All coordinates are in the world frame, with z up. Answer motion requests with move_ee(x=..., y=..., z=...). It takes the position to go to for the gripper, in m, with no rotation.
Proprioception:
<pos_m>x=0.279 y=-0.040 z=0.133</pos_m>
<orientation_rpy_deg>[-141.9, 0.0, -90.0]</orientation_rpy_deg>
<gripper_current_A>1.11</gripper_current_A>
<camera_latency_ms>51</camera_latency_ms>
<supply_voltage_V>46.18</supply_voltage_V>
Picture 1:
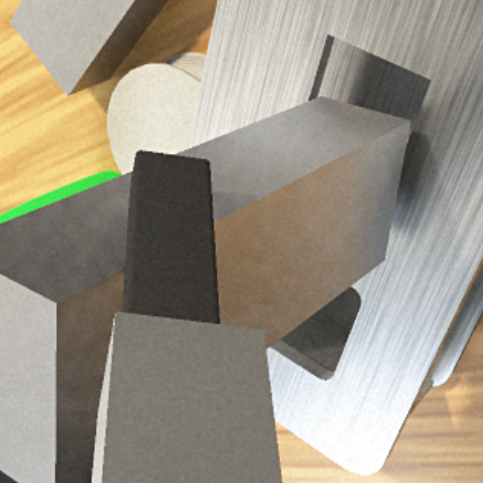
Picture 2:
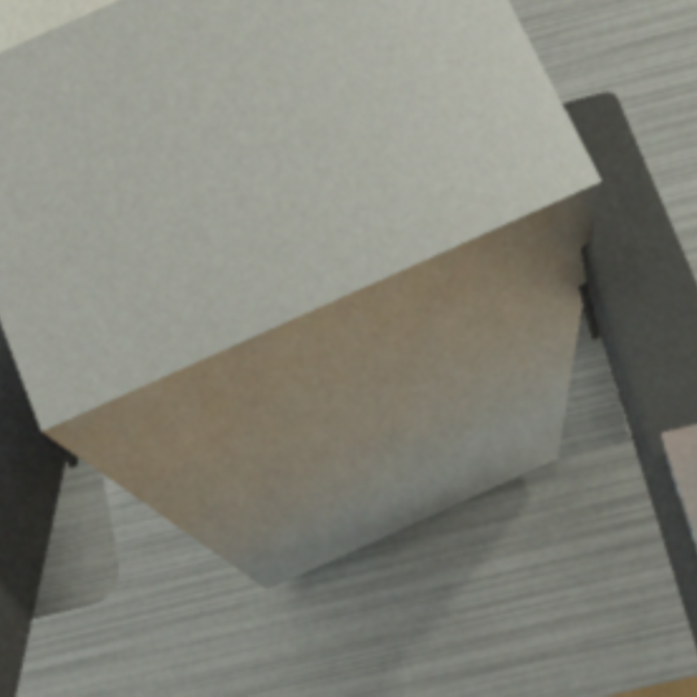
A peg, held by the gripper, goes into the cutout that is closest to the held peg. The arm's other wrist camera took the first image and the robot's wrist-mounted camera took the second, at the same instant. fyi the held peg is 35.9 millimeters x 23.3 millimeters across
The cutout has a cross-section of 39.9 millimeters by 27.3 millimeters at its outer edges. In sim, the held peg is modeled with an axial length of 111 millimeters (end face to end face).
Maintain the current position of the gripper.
move_ee(x=0.279, y=-0.040, z=0.133)
